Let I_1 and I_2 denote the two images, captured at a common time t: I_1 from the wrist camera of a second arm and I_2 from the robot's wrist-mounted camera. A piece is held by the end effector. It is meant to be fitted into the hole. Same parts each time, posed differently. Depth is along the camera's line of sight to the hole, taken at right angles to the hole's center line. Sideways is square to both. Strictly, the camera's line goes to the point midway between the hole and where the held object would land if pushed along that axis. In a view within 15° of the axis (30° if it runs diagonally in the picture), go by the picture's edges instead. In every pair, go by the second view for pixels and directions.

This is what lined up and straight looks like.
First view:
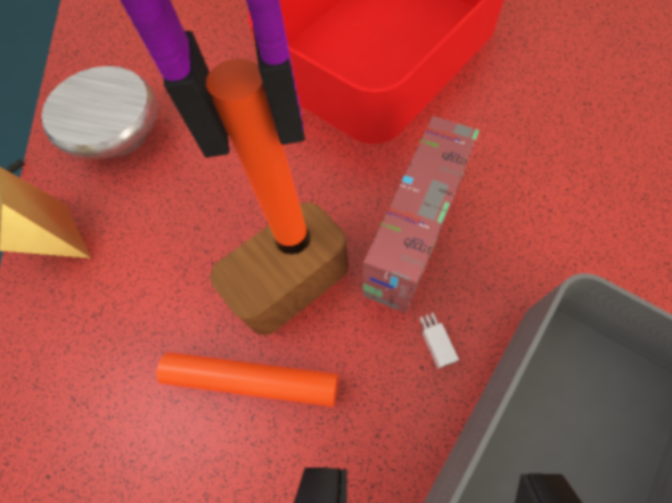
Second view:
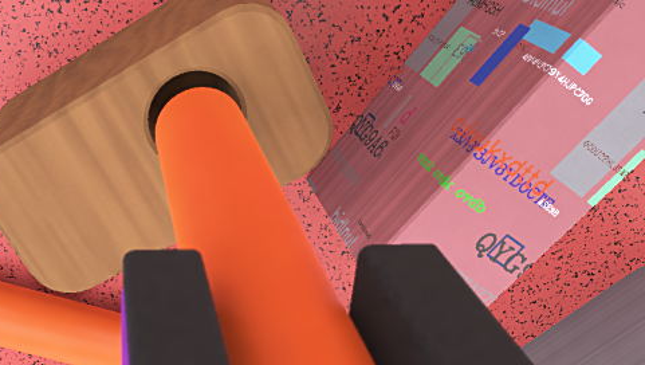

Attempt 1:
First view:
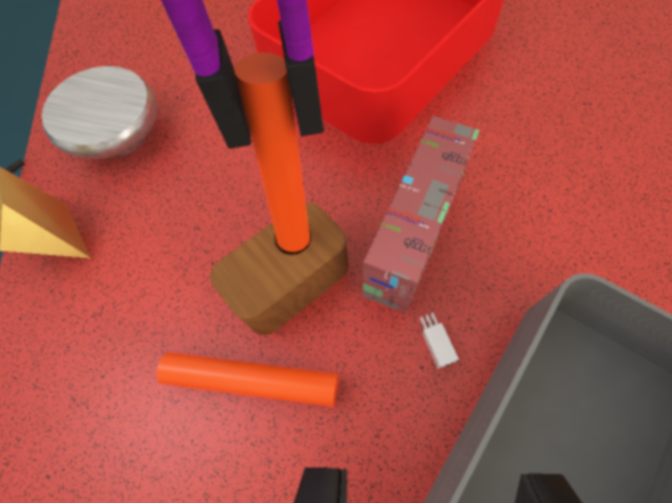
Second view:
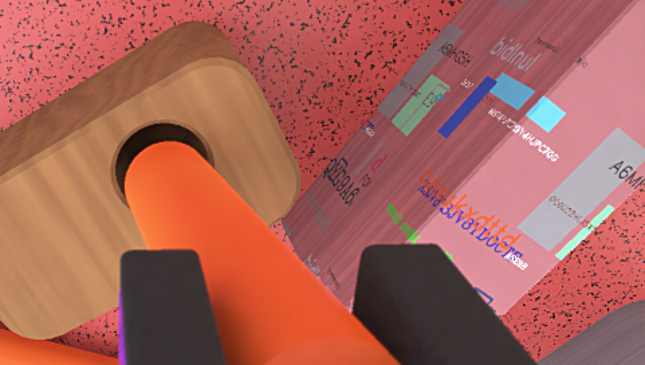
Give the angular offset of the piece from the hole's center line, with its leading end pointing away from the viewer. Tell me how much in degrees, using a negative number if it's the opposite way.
6
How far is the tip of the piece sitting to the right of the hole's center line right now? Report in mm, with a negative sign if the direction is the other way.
0
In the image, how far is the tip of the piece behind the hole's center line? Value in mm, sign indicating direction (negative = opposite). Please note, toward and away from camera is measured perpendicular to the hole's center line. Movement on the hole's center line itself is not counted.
2
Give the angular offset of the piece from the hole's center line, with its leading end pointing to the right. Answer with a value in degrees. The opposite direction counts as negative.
-6
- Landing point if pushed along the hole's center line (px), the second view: (166, 179)

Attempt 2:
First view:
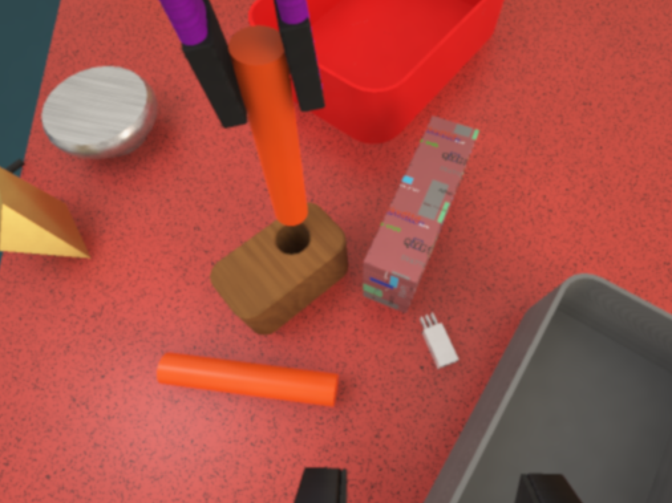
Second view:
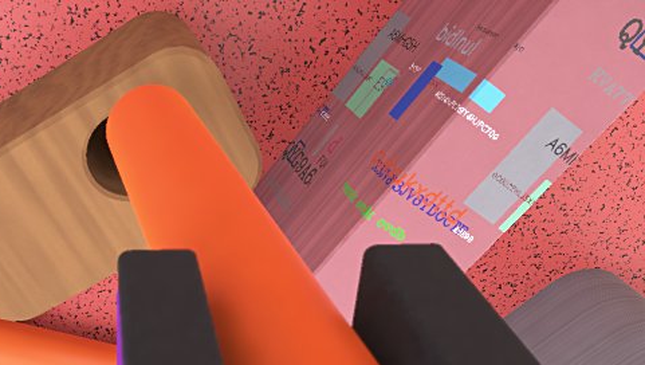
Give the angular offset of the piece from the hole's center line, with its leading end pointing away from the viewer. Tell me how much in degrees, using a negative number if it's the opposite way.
-1
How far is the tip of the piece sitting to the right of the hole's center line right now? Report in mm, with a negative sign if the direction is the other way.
5
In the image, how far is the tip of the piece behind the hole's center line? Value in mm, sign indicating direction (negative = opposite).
-9
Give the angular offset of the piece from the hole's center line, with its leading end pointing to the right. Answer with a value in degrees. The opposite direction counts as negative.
-3
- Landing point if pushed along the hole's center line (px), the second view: (143, 111)

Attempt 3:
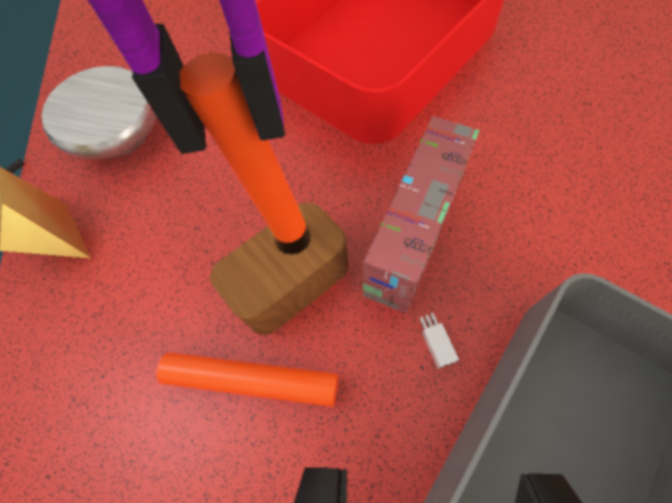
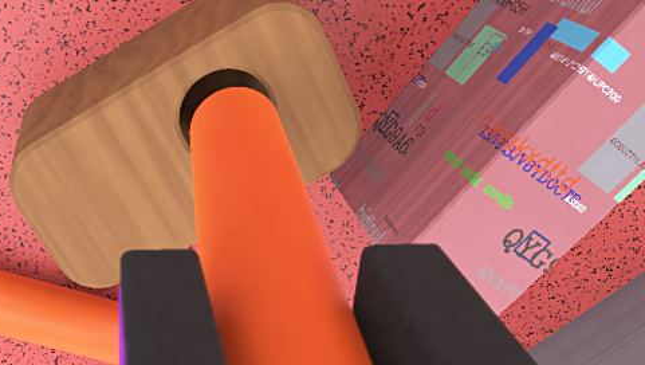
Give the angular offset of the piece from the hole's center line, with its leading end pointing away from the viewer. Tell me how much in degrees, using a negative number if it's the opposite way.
2
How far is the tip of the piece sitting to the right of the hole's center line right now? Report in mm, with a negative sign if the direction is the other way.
0
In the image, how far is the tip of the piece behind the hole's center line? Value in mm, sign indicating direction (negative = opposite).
0
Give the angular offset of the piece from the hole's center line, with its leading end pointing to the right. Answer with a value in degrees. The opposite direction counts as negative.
4
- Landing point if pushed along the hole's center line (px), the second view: (226, 114)
